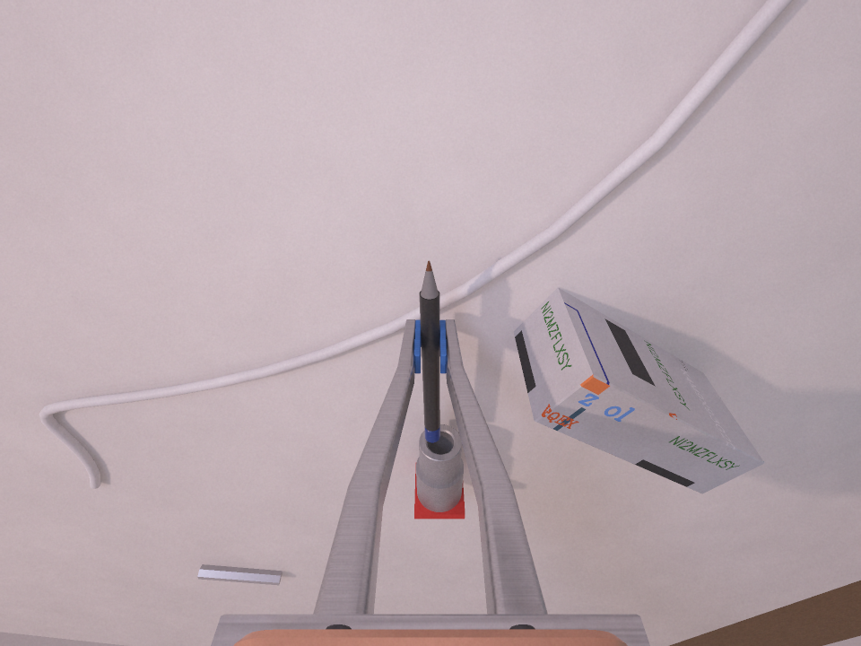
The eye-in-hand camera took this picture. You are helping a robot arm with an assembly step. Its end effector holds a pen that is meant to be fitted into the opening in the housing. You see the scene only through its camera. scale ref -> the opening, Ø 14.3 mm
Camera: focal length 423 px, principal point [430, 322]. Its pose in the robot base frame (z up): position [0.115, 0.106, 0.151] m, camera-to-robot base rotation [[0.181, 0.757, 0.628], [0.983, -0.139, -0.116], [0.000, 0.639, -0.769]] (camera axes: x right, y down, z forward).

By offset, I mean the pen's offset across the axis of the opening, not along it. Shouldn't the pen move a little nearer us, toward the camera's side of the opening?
No
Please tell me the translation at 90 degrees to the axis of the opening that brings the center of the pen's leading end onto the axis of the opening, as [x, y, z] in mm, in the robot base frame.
[0.8, 4.2, -3.7]
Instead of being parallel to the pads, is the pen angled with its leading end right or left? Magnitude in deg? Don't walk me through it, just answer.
Right, 1°
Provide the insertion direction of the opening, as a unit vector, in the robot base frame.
[0.98, -0.18, 0.00]
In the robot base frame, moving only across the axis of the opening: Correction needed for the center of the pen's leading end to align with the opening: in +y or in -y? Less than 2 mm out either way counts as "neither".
+y
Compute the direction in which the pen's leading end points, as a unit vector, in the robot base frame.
[0.99, -0.17, 0.00]
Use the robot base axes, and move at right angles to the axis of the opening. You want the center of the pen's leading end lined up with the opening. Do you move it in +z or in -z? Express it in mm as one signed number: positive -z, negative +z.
+4
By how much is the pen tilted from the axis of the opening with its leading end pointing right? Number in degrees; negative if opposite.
+1
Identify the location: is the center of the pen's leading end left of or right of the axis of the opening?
Left
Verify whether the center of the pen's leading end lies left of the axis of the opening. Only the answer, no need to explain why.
Yes
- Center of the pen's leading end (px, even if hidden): [432, 437]
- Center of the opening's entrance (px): [440, 441]
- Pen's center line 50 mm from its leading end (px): [431, 368]
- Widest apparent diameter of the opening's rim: 27 px
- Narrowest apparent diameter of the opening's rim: 23 px
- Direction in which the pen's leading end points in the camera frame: [0.02, 0.77, 0.64]
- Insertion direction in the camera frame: [0.00, 0.77, 0.64]
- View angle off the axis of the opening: 35°
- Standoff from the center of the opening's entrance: 9 mm
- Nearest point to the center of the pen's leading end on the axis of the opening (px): [440, 431]
